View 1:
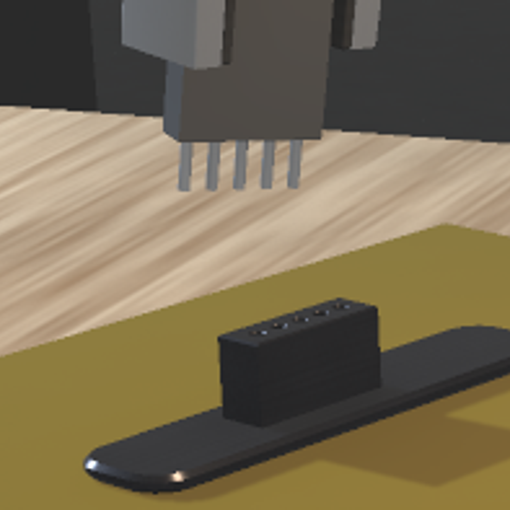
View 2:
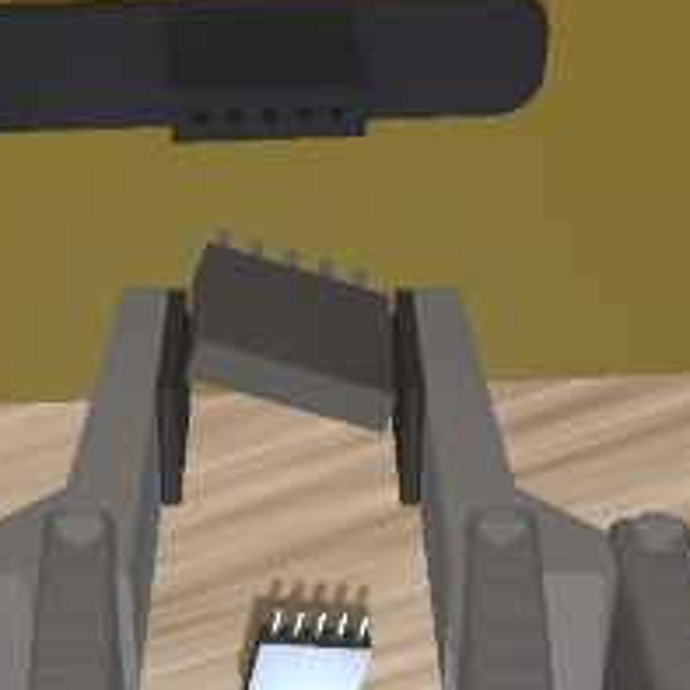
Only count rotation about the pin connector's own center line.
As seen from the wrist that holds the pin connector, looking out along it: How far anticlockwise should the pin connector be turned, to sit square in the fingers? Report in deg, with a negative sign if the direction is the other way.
18.9
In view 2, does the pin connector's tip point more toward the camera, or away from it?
Away
